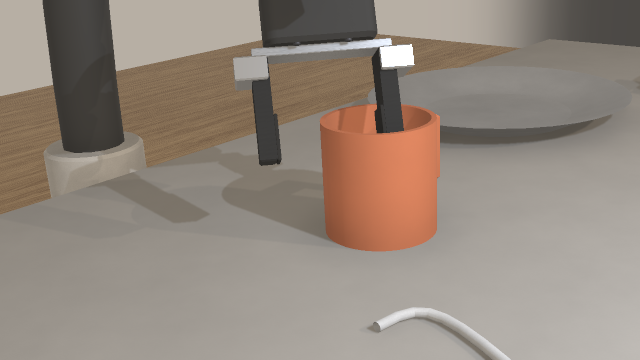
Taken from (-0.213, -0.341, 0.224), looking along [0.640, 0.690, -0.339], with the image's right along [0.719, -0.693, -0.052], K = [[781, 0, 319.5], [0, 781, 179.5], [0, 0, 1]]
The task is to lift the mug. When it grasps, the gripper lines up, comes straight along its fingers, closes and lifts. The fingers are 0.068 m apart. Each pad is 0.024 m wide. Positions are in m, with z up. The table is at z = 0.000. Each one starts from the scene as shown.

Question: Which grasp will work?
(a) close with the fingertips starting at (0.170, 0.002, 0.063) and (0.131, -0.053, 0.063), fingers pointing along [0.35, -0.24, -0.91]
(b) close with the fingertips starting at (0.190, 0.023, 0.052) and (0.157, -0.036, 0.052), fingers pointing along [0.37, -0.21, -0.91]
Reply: (a)

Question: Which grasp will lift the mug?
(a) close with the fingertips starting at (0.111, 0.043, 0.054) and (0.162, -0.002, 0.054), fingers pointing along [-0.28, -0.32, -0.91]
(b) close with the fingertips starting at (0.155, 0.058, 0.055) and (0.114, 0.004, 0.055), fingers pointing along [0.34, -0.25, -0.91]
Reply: (a)

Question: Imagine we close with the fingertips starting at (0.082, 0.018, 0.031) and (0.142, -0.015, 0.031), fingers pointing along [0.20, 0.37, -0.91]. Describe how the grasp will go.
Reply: A finger hits the mug on the way in.

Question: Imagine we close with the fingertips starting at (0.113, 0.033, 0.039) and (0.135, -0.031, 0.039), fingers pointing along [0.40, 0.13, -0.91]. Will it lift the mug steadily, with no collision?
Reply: No

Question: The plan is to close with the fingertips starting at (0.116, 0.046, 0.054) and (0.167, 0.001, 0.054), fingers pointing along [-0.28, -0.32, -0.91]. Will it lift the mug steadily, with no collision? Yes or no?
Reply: Yes

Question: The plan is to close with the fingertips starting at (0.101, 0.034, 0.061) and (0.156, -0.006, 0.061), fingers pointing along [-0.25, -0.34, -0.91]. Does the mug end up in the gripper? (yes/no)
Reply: yes

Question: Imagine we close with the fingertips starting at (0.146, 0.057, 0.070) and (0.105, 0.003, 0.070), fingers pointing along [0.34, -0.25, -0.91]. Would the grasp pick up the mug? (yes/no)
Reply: no

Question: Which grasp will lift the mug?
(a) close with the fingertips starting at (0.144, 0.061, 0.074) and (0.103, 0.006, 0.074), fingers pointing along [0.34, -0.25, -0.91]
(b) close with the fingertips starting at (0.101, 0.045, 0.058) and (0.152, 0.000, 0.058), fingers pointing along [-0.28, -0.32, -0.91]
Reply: (b)

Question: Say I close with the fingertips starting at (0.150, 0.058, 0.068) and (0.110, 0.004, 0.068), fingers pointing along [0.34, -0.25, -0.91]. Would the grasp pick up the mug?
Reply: No

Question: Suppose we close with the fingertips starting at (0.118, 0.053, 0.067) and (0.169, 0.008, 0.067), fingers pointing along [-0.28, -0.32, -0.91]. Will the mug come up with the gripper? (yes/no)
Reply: yes
